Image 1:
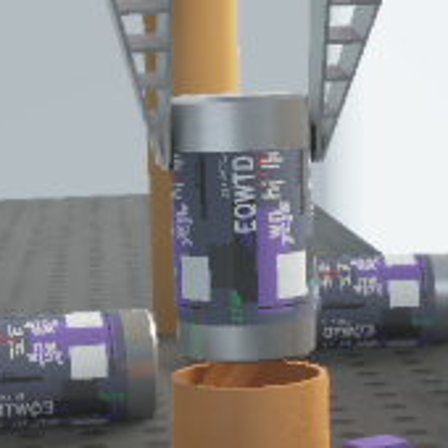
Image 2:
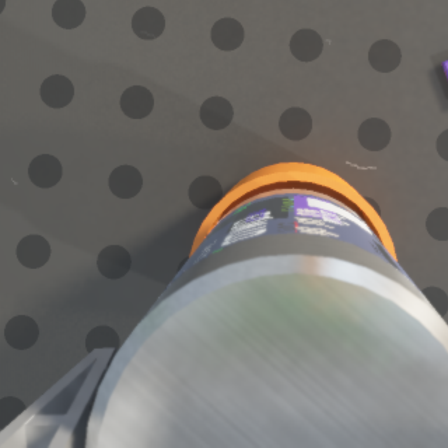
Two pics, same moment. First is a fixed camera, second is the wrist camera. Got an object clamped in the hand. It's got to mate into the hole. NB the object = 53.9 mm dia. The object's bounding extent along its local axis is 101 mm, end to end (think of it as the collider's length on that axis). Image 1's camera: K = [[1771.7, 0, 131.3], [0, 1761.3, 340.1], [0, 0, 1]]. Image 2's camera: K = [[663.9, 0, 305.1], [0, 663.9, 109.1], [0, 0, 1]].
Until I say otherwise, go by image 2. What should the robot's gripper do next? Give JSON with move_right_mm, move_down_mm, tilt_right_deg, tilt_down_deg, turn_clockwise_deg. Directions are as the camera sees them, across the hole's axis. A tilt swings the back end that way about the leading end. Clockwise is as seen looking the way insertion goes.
{"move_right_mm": 0.6, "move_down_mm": -0.2, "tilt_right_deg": 0, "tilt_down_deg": 0, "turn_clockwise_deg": 0}

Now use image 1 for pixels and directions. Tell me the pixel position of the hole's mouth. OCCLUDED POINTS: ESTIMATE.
(248, 373)

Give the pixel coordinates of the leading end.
(246, 353)

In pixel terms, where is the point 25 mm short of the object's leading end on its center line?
(244, 290)

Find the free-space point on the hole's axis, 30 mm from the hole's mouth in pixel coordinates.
(246, 299)

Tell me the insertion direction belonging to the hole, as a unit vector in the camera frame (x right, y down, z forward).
[0.04, 0.99, 0.16]

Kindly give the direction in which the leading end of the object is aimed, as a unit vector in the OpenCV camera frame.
[0.04, 0.99, 0.16]

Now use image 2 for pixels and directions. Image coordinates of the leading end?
(291, 284)

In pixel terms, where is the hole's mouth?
(293, 277)

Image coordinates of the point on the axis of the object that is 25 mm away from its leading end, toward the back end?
(291, 308)

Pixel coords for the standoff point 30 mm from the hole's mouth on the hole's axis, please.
(293, 304)

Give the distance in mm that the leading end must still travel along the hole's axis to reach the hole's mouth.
8.4 mm

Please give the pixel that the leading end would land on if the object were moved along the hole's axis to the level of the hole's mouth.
(291, 277)

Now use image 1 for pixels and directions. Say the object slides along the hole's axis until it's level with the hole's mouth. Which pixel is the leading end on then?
(247, 374)
